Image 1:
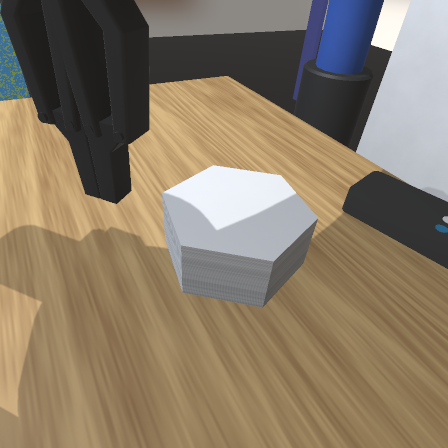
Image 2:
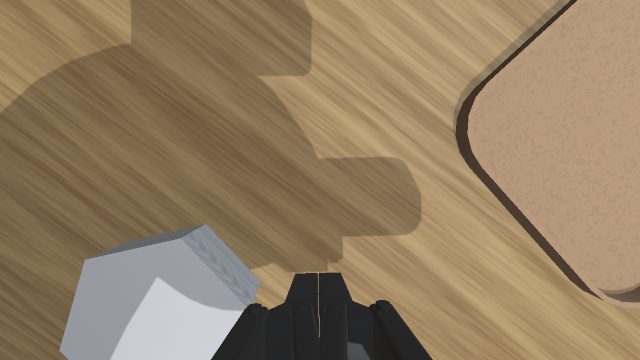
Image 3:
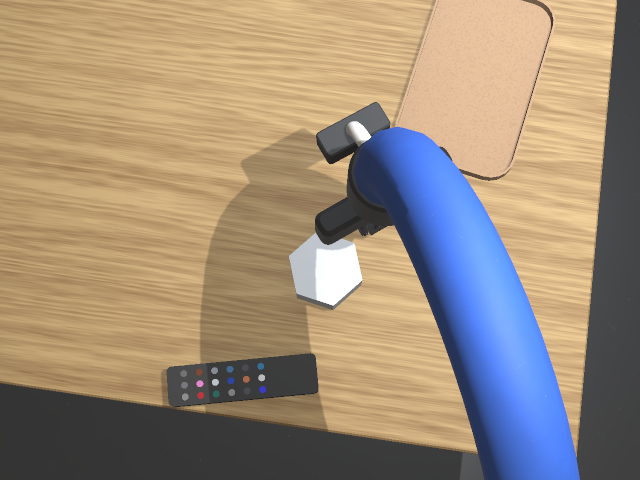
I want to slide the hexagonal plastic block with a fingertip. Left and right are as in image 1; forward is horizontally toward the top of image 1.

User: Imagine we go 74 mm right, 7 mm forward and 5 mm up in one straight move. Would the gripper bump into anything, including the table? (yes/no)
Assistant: yes
